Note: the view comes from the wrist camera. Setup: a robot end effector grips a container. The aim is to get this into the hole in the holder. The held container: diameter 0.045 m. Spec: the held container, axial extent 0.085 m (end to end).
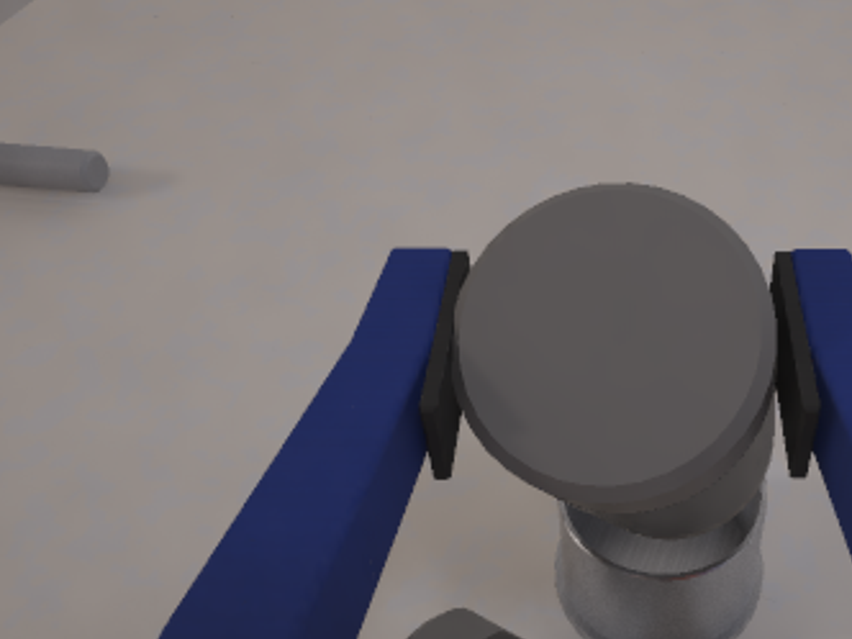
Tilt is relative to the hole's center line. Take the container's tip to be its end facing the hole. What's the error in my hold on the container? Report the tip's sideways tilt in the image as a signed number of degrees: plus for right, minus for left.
6°

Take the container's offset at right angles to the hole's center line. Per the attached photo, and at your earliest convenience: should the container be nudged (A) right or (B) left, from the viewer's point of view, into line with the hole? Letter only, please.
B

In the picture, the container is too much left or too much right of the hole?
Too much right

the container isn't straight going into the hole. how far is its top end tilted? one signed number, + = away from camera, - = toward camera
-31°
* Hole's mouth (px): (662, 486)
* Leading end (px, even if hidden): (669, 433)
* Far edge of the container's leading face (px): (668, 342)
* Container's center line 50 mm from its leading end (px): (640, 385)
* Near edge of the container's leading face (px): (671, 530)
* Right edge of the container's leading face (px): (764, 437)
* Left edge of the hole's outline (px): (563, 480)
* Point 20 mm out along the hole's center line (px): (664, 430)
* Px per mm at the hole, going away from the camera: 3.5
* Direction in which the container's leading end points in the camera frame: [0.12, 0.30, 0.95]
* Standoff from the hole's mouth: 20.9 mm
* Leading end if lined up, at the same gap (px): (665, 427)
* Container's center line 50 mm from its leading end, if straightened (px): (678, 257)
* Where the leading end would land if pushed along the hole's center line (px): (667, 491)
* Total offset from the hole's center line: 1.9 mm
